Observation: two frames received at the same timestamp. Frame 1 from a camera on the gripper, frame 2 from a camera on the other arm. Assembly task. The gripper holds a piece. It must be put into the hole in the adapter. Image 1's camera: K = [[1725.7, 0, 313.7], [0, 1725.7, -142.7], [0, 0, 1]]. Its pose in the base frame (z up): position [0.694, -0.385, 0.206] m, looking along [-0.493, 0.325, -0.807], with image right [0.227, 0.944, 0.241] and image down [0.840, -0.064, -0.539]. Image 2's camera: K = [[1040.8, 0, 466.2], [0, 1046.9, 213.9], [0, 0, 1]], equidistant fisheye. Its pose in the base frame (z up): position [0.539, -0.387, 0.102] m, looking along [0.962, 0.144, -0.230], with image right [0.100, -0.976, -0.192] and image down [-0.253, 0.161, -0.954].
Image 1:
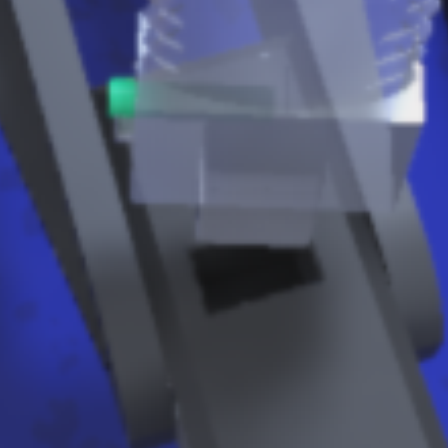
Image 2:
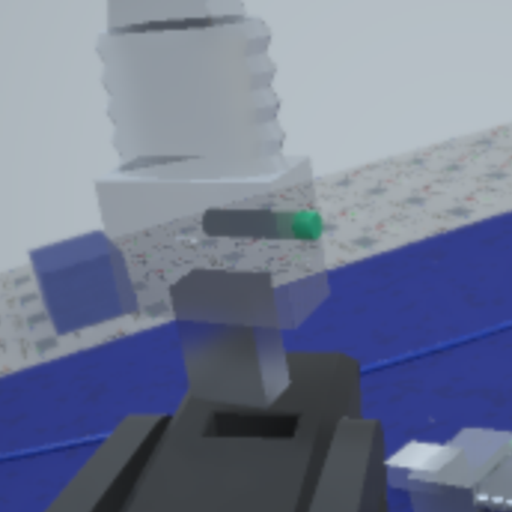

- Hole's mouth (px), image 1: [255, 263]
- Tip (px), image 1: [252, 218]
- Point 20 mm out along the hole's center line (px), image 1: [262, 179]
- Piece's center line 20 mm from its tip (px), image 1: [272, 110]
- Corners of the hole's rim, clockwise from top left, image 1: [189, 249], [300, 216], [321, 277], [208, 312]
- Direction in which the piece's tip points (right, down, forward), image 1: [-0.11, 0.60, 0.79]
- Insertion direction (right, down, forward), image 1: [-0.06, 0.54, 0.84]
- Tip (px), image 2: [241, 393]
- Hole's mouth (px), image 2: [252, 423]
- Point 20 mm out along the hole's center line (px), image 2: [236, 264]
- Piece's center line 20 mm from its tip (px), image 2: [210, 229]
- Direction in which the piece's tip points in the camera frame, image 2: [0.09, 0.94, 0.33]
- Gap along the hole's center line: 5.3 mm
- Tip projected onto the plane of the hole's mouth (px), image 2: [245, 433]
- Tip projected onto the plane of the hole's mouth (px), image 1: [250, 238]
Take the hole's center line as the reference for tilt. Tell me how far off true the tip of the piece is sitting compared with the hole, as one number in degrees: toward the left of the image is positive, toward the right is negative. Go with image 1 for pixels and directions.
2.9°
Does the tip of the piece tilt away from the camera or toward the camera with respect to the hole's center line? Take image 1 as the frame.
Toward
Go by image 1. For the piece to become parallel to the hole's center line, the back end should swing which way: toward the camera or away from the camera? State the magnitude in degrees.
Toward, 4.6°
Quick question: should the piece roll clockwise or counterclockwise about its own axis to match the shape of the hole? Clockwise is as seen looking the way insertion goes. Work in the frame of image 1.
Counterclockwise
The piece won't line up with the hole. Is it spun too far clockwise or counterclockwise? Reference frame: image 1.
It's spun 18.2° too far clockwise.
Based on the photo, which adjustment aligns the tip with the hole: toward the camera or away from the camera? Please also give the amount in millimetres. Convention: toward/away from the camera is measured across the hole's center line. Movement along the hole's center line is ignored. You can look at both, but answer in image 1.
Toward, 2.4 mm
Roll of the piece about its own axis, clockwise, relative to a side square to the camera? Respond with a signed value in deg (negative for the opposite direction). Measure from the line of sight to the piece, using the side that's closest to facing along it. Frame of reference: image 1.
-9.3
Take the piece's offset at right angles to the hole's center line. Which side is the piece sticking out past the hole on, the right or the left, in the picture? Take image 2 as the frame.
left
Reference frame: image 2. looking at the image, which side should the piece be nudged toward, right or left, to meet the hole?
right
